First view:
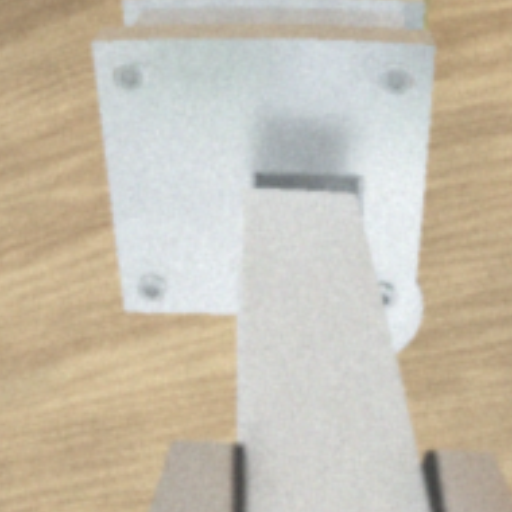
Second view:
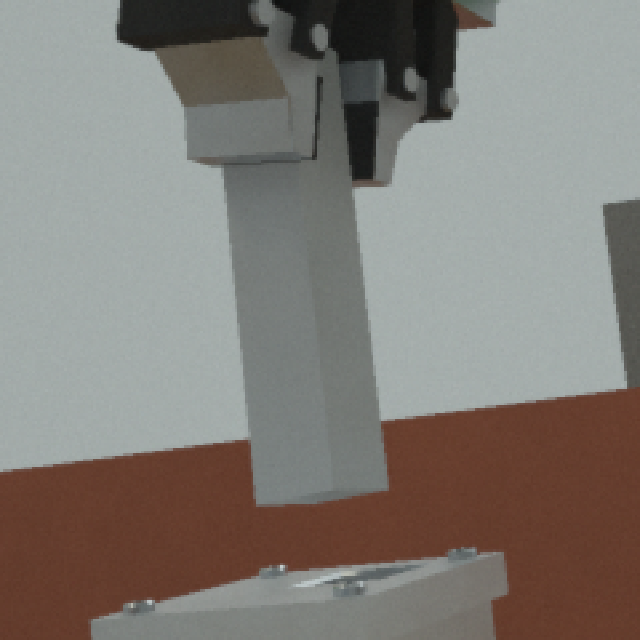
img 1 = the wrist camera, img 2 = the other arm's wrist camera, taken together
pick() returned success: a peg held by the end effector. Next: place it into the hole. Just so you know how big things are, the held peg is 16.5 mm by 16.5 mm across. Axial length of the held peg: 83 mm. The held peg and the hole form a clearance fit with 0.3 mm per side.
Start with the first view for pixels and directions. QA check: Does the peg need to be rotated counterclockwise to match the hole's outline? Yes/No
Yes
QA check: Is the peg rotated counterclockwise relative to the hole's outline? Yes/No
No
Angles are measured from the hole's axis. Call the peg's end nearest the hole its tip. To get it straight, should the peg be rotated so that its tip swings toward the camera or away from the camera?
Toward the camera
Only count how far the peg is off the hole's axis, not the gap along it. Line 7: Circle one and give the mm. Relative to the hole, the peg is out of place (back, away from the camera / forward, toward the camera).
Forward, toward the camera, 4.7 mm
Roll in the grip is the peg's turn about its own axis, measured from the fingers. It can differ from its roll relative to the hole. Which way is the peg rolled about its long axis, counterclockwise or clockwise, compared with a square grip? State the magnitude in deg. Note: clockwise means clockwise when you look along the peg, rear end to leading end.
0°
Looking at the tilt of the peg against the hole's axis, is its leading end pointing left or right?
left
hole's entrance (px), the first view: (305, 222)
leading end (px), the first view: (294, 240)
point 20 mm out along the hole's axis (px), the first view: (299, 288)
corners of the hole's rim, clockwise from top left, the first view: (251, 175), (360, 178), (355, 268), (254, 264)
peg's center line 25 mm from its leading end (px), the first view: (304, 328)
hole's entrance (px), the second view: (359, 575)
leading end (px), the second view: (323, 497)
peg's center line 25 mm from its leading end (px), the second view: (308, 356)
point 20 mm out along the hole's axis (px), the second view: (346, 459)
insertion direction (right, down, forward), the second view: [0.13, 0.99, -0.11]
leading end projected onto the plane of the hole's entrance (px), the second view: (332, 578)
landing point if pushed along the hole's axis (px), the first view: (299, 196)
